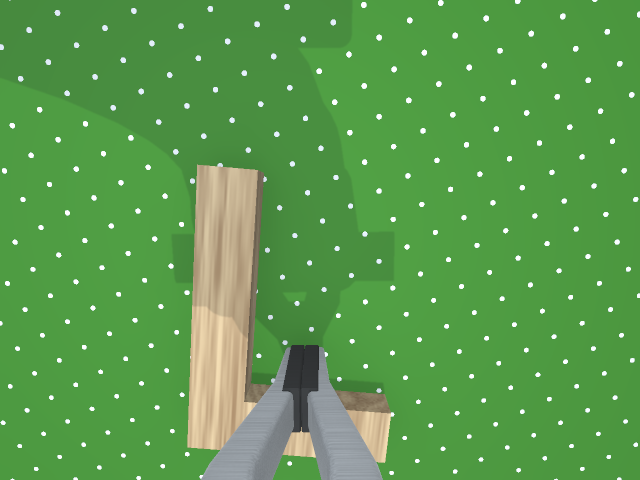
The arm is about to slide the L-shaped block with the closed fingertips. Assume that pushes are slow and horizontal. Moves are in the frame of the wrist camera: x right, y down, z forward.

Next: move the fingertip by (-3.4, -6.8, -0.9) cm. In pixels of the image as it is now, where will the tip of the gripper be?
(234, 231)

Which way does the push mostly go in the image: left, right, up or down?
up

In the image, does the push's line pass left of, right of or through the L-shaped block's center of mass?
Right of it

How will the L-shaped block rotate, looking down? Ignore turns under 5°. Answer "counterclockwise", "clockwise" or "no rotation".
counterclockwise
